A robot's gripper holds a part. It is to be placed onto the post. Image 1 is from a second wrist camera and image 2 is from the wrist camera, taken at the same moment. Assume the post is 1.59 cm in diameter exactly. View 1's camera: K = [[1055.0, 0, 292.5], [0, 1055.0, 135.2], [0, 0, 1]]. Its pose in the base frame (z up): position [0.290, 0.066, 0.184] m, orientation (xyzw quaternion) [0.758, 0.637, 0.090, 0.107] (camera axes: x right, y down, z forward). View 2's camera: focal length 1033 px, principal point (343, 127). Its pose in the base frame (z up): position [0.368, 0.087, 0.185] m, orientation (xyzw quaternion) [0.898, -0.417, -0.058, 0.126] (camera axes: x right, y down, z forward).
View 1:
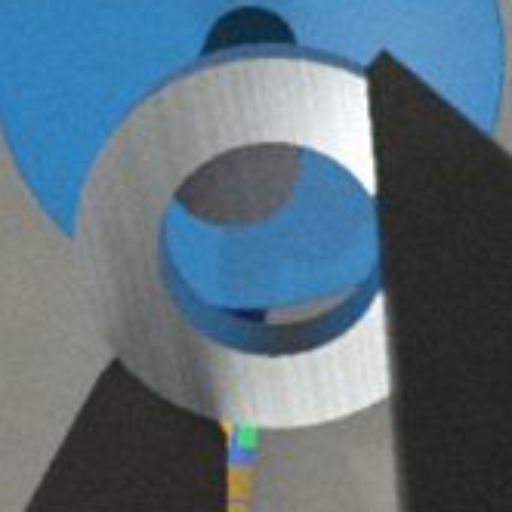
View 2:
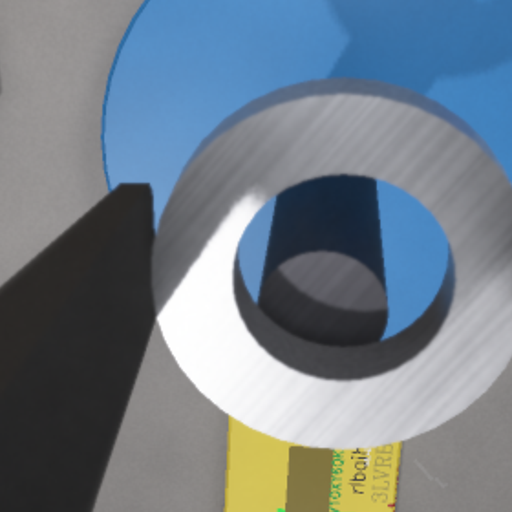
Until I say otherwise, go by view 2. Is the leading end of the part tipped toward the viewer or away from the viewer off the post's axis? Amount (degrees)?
0°
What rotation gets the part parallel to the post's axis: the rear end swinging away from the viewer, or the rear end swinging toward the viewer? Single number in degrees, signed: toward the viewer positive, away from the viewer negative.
0
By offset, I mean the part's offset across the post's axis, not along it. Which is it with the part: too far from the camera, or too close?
Too close to the camera, 8.4 mm.
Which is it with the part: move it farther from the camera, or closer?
Move it farther from the camera, 8.4 mm.
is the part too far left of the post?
no
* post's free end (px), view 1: (231, 161)
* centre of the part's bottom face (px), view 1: (274, 225)
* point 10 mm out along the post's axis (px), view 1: (225, 190)
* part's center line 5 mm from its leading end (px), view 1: (273, 241)
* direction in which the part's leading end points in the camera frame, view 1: [0.00, -0.28, 0.96]
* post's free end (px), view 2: (322, 312)
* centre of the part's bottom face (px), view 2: (343, 252)
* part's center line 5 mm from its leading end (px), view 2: (343, 269)
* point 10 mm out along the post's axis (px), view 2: (320, 353)
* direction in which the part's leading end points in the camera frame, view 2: [0.00, -0.27, 0.96]
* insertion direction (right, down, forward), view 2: [0.00, -0.28, 0.96]
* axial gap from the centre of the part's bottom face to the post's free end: 1.1 mm
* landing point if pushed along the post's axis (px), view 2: (343, 248)
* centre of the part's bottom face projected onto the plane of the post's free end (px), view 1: (274, 221)
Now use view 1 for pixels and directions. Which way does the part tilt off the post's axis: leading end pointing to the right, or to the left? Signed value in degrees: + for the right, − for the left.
0
